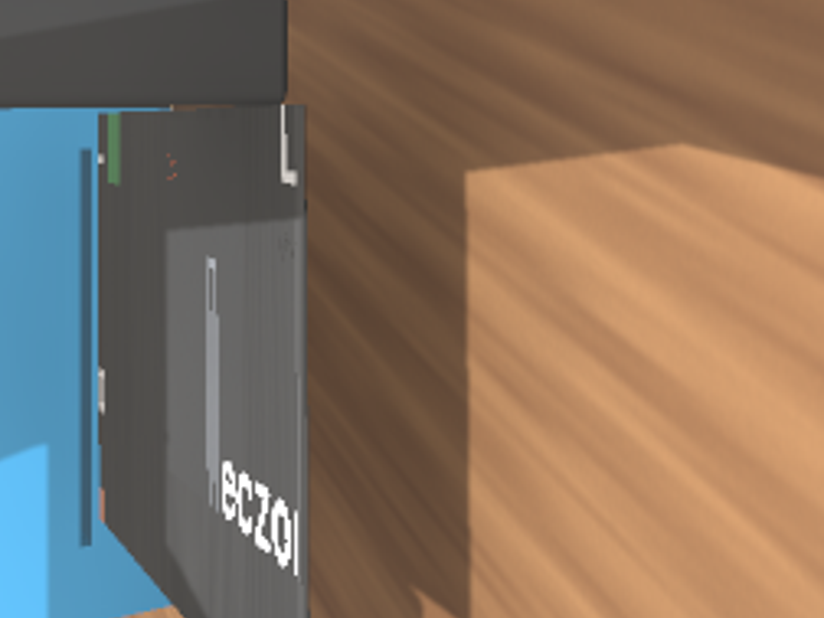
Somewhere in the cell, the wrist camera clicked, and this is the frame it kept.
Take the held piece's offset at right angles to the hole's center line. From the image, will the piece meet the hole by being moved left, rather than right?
Yes
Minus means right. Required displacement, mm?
1.0 mm
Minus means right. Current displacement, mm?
-1.0 mm
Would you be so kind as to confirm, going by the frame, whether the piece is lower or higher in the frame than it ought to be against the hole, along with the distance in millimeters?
Higher, 5.2 mm
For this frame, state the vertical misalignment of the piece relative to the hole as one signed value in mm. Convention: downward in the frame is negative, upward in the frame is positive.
+5.2 mm
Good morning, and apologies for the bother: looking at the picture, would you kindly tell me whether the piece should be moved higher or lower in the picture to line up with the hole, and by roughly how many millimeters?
Lower, by 5.2 mm
